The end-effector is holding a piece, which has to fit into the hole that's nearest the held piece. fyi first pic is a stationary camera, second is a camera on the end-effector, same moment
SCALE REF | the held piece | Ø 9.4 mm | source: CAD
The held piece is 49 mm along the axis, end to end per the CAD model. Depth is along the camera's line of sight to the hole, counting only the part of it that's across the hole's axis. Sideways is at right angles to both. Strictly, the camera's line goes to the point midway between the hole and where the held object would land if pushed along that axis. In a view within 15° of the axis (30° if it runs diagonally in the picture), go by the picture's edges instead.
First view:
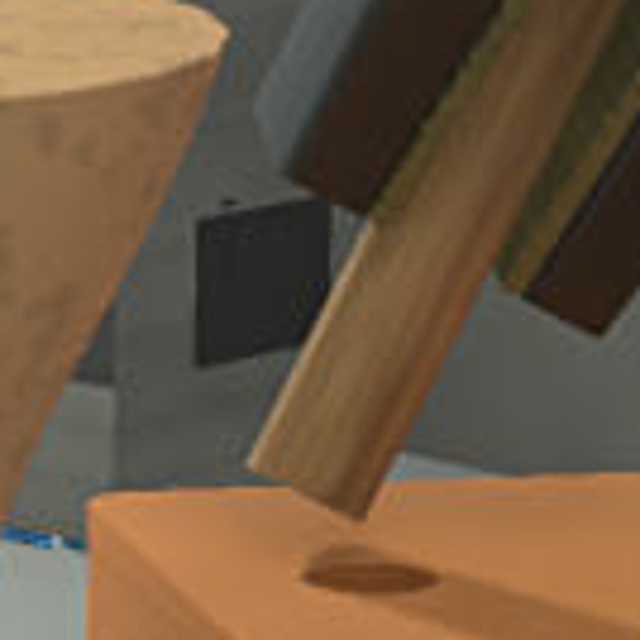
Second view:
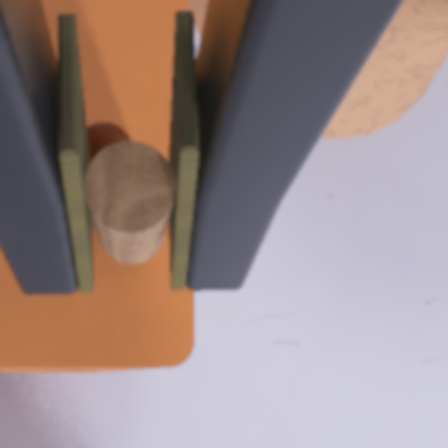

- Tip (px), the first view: (304, 494)
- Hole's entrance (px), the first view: (370, 578)
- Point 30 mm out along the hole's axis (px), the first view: (381, 154)
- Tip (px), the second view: (130, 230)
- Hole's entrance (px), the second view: (106, 155)
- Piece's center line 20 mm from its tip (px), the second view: (130, 215)
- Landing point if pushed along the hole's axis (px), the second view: (119, 234)
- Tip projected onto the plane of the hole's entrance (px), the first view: (303, 544)
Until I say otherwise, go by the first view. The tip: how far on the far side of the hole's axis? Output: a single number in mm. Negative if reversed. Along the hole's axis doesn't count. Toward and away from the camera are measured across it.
10.1
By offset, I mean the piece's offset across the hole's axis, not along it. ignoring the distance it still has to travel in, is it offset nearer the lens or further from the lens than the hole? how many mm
further from the lens, 10.1 mm
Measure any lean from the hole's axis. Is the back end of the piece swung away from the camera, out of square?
Yes
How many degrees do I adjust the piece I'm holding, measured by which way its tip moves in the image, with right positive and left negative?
25°
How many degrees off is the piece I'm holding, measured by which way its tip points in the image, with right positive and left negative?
-25°
